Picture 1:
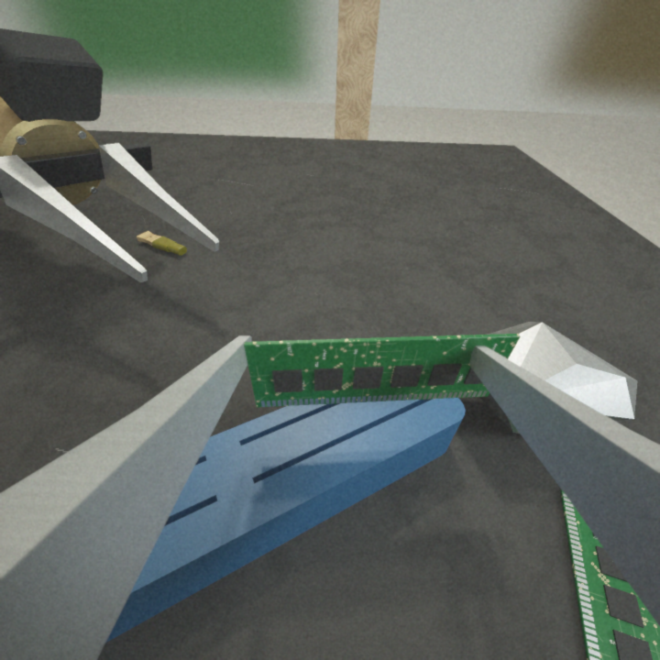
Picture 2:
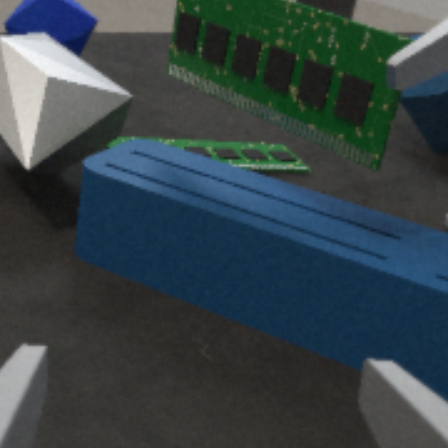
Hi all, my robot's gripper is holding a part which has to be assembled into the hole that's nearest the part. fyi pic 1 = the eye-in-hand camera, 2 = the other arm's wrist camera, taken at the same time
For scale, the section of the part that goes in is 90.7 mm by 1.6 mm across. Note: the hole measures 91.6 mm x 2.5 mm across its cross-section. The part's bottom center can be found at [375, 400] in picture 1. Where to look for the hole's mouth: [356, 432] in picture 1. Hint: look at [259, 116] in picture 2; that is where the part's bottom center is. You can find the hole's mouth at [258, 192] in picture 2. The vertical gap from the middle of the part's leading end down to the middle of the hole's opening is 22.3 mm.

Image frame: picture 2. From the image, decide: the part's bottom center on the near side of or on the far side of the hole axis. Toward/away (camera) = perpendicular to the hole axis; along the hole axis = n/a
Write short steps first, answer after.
Picture 2: bottom at [259, 116], hole at [258, 192]
Picture 1: bottom at [375, 400], hole at [356, 432]
Let g be the gap along the axis, d the offset away from picture 2's camera, and s the offset to the right in picture 2
s ≈ -4.4 mm
In picture 2 it looks 22.1 mm out along the axis: 0.94 g + 0.35 d = 22.1
In picture 1 it looks 5.4 mm across the axis (right is positive): 0.84 d - 0.55 s = 5.4
Solving: g = 22.2 mm, d = 3.5 mm
=> far side
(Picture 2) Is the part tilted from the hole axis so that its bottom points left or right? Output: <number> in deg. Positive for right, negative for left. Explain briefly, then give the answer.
Bottom at [259, 116]
30 mm back along its center line: [282, 12]
If it were straight, that would be at [281, 12]
The difference has a component of 0.2 px right
At about 3.55 px/mm, that's 0.2 / 3.55 = 0.1 mm
Its back end leans asin(0.1 / 30) = 0° that way
=> 0
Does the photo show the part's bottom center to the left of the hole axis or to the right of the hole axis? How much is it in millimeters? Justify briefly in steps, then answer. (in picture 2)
Bottom at [259, 116], hole at [258, 192]
Gap along the axis ≈ 22.3 mm
Pushed straight in, it lands at [245, 185]
Its miss has a component of 14.0 px left
Scale that way ≈ 3.19 px/mm
Offset = 14.0 / 3.19 = 4.4 mm
=> left, 4.4 mm
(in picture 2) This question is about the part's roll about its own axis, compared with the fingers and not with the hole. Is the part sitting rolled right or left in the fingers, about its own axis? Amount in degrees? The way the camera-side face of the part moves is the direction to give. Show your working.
Across its bottom, its midline runs from [172, 76] to [370, 168]
Square in the fingers, that would run from [182, 75] to [359, 169]
So it's rolled about 6° right
=> right, 6°
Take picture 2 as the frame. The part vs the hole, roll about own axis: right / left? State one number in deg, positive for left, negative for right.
23
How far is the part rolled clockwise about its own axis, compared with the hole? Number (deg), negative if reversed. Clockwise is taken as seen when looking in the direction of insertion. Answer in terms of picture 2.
23
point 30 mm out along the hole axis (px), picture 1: [362, 389]
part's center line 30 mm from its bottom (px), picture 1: [385, 346]
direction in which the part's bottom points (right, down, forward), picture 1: [-0.04, 0.73, 0.68]
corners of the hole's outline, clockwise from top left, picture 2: [134, 153], [138, 151], [397, 236], [395, 238]
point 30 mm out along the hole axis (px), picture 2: [279, 96]
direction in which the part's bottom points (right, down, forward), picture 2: [-0.14, 0.85, 0.51]
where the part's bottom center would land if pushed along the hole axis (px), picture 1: [369, 430]
